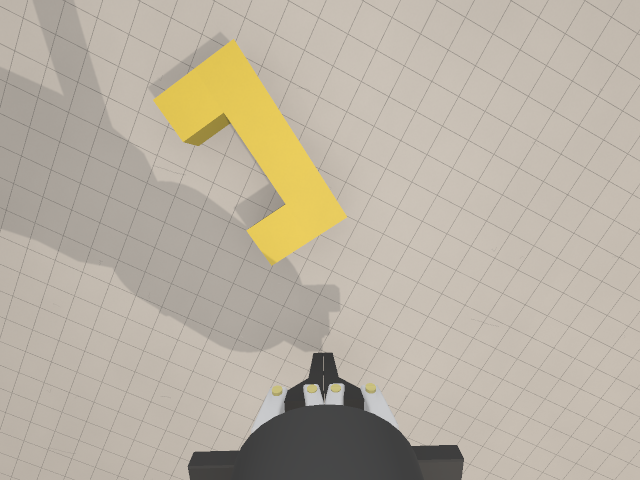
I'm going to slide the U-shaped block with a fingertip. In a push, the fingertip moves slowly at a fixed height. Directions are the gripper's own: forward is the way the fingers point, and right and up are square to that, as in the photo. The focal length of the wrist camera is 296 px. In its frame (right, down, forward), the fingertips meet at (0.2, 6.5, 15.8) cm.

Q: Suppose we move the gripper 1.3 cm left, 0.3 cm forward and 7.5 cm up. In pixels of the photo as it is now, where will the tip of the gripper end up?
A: (291, 223)

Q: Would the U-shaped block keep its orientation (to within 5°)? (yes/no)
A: yes
